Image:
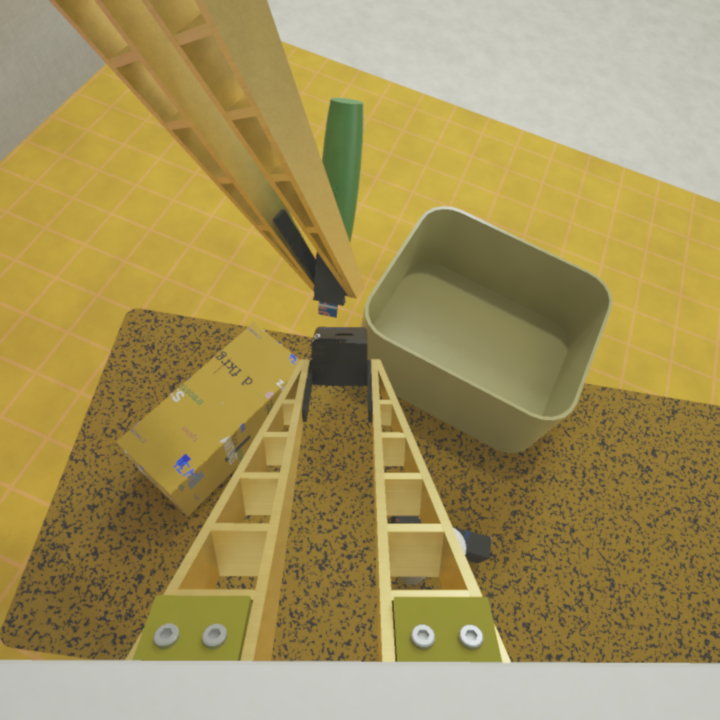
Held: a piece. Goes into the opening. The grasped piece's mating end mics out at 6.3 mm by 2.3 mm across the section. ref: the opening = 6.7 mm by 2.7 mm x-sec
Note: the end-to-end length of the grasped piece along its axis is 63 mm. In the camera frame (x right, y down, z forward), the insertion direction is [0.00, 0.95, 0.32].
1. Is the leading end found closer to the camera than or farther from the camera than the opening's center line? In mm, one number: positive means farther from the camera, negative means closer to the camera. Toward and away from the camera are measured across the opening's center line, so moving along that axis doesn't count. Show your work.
Leading end at (328, 314), opening at (344, 334)
Gap along the axis ≈ 8.2 mm
Pushed straight in, it lands at (328, 339)
Its miss has a component of 4.6 px closer to the camera
Scale that way ≈ 0.86 px/mm
Offset = 4.6 / 0.86 = 5.3 mm
So: -5.3

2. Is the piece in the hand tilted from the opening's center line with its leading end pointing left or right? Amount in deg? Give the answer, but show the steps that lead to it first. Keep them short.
Leading end at (328, 314)
50 mm back along its center line: (342, 152)
If it were straight, that would be at (325, 146)
The difference has a component of 16.8 px right
At about 3.58 px/mm, that's 16.8 / 3.58 = 4.7 mm
Its back end leans asin(4.7 / 50) = 5° that way, so its leading end points left
So: Left, 5 degrees

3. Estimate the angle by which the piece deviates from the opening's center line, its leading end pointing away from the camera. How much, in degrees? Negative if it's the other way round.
15
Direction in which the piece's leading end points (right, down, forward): [-0.11, 0.82, 0.56]
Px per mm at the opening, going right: 3.0
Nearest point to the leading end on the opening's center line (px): (344, 310)
